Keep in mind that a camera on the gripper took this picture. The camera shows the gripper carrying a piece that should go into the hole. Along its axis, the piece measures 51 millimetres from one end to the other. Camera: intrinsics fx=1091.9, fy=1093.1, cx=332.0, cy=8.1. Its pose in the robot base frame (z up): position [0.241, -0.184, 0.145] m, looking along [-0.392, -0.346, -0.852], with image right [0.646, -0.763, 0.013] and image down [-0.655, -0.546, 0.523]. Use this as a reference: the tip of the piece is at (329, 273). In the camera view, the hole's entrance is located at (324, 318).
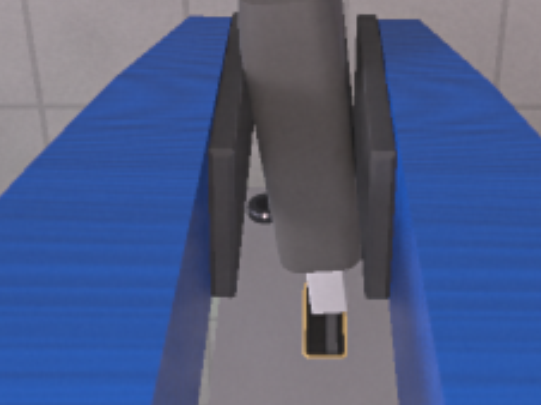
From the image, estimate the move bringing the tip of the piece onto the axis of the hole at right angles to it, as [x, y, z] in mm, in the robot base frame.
[-0.3, 0.3, -0.9]
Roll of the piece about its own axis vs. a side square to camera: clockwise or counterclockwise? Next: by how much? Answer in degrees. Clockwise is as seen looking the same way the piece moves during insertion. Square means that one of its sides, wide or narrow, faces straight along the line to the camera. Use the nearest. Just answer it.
Clockwise, 5.8°
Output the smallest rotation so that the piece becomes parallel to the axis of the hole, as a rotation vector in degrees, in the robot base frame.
[-5, 6, -7]
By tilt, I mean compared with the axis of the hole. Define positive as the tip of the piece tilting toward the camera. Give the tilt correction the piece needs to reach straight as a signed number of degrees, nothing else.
8.4
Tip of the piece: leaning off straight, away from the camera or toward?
Away
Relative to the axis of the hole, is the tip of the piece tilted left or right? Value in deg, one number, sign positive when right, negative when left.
+6.3
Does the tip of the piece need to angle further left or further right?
Further left
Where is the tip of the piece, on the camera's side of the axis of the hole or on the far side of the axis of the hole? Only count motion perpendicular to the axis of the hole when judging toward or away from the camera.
Camera's side
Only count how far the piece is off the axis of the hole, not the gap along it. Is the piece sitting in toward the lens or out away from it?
in
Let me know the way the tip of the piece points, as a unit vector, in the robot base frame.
[-0.70, -0.70, -0.14]
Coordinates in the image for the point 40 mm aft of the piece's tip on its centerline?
(296, 38)
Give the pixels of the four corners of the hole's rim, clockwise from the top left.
(306, 283), (342, 283), (344, 356), (305, 355)
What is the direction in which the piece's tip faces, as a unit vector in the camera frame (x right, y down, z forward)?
[0.09, 0.77, 0.64]
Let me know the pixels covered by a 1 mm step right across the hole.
7.6
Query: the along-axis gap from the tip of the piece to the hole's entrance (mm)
9.1 mm
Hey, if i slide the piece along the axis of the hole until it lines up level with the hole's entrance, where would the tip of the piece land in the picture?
(327, 323)
